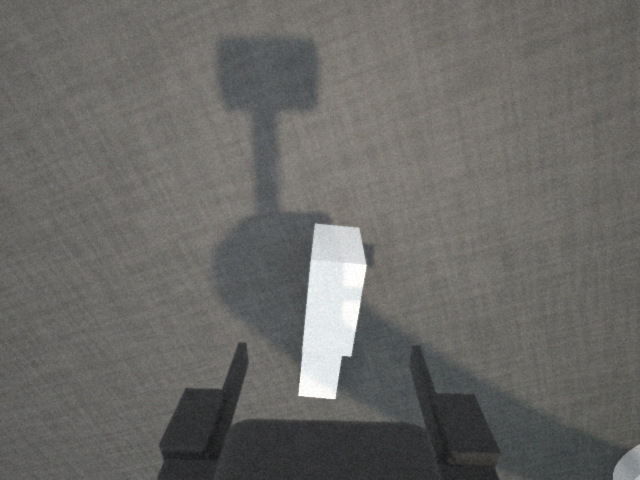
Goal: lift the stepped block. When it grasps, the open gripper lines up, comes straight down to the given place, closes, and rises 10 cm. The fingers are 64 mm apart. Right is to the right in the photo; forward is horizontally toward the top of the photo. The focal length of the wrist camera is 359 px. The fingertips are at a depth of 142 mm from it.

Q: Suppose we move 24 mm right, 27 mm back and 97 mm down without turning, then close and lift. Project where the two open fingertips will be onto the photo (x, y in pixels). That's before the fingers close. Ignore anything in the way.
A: [316, 284] and [412, 285]

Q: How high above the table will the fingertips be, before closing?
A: 9 mm

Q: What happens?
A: A finger hits the stepped block on the way in.
